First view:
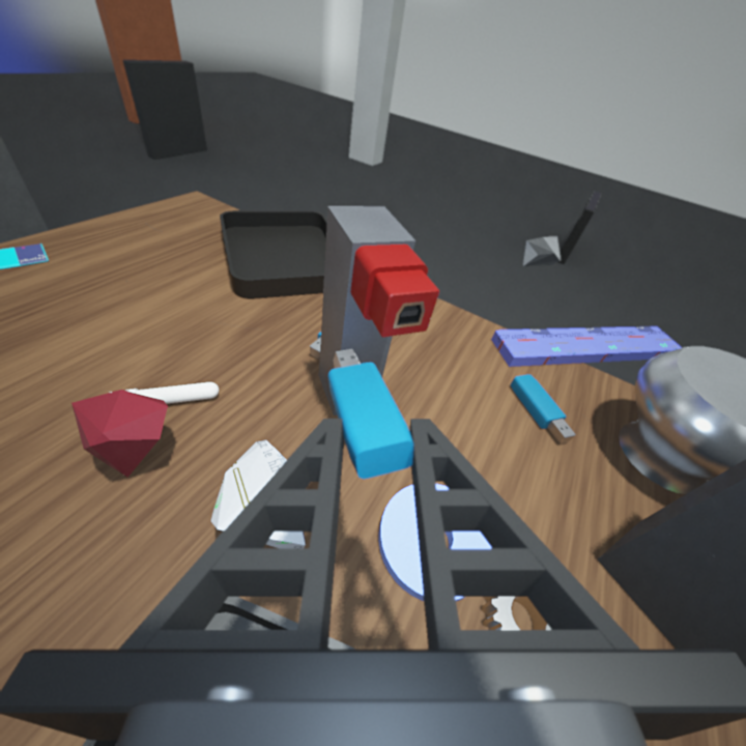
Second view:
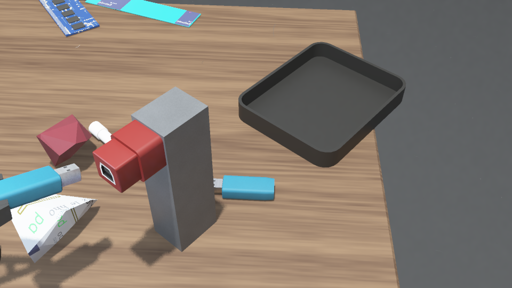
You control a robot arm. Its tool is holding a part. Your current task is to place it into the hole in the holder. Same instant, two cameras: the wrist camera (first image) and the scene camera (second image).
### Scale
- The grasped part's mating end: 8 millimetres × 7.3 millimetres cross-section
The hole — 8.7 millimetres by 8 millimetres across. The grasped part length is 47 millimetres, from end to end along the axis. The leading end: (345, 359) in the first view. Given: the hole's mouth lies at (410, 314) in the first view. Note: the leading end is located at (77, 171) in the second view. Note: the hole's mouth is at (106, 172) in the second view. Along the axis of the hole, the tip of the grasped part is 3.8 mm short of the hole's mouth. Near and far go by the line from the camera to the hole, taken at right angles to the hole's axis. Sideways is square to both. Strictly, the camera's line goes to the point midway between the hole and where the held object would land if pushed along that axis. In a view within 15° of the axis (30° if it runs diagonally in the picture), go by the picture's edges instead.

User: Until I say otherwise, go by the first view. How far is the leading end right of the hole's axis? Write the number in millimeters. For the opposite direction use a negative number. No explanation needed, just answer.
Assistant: -27
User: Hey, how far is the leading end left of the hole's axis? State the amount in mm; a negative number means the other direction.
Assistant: +27
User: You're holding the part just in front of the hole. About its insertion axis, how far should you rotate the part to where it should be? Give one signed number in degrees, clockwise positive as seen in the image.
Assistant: +7.1°
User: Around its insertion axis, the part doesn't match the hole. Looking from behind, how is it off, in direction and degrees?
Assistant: Counter-clockwise by 7.1°
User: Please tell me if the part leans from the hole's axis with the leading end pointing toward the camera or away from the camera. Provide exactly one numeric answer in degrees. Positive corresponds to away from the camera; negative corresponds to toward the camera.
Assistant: +16.2
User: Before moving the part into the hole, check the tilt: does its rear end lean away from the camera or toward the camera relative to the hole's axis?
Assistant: toward
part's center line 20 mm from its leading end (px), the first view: (358, 392)
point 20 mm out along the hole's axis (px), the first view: (437, 353)
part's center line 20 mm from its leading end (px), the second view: (40, 183)
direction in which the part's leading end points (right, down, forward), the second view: [0.72, -0.27, 0.64]
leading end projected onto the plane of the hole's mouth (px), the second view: (83, 167)
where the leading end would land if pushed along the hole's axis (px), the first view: (341, 351)
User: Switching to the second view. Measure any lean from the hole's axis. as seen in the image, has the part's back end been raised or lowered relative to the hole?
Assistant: it's been raised.
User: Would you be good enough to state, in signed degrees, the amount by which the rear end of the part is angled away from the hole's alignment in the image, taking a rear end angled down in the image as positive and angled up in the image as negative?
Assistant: -15.2°
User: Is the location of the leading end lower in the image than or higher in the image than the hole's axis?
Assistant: higher
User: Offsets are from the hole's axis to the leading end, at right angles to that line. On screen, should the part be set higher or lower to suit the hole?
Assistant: lower
